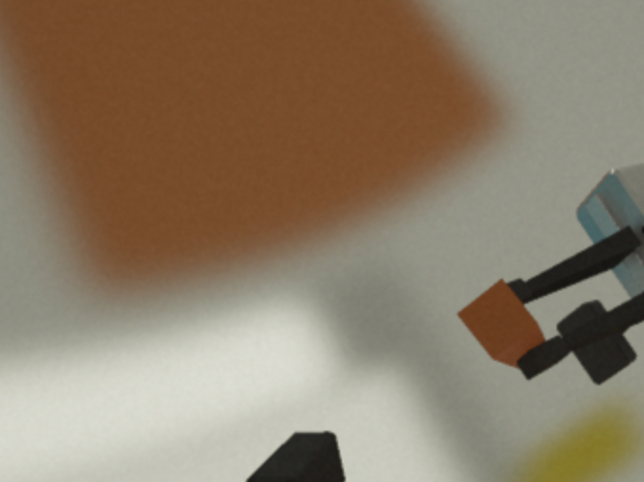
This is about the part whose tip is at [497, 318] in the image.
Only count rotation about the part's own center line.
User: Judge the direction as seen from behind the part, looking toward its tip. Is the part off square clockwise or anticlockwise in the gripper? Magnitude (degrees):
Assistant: clockwise, 5°
